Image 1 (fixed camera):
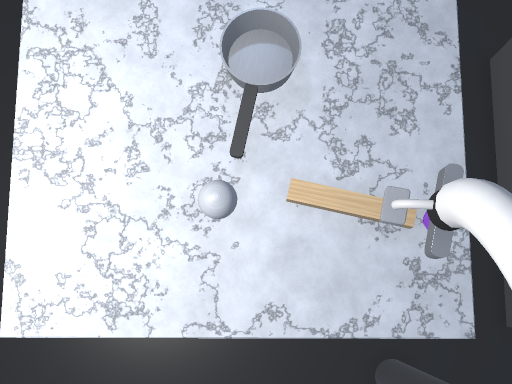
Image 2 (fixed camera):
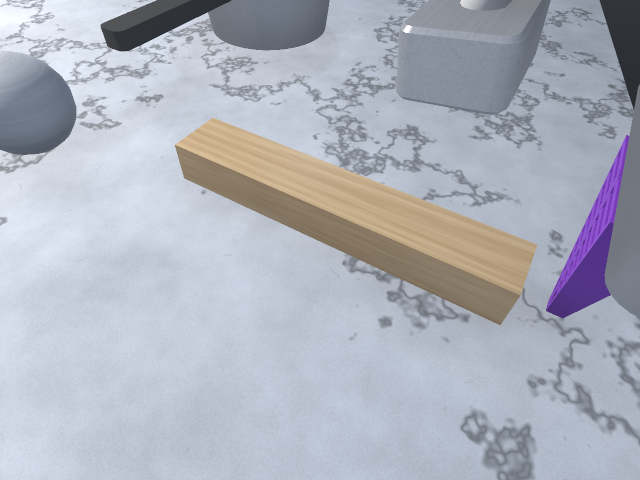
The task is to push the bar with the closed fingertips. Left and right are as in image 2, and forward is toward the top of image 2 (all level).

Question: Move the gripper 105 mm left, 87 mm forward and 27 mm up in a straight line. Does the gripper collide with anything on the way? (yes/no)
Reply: yes
